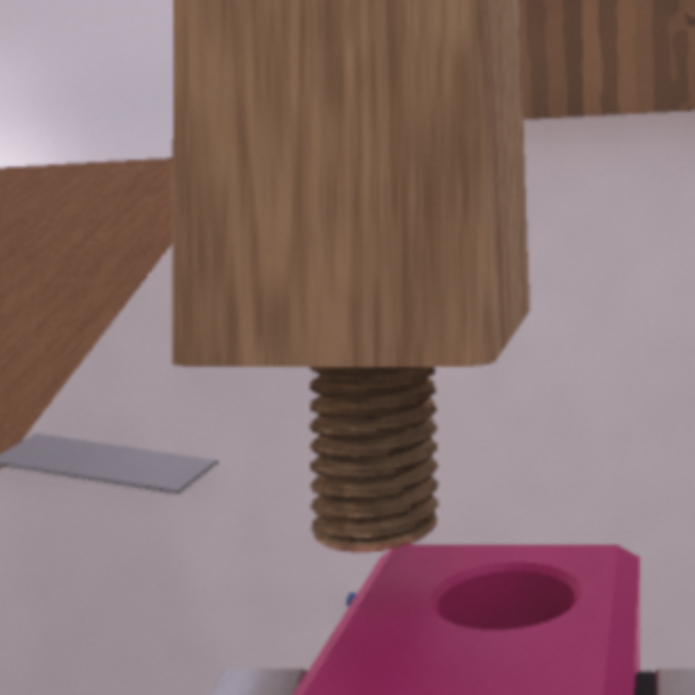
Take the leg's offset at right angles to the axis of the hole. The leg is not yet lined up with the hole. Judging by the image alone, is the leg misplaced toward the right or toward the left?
Toward the left
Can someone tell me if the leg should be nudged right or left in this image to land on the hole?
It should be nudged right.
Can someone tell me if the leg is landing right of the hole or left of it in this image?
It's landing left of it.
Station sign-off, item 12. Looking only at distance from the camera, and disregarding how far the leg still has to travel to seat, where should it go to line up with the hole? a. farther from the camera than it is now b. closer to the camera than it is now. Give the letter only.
b
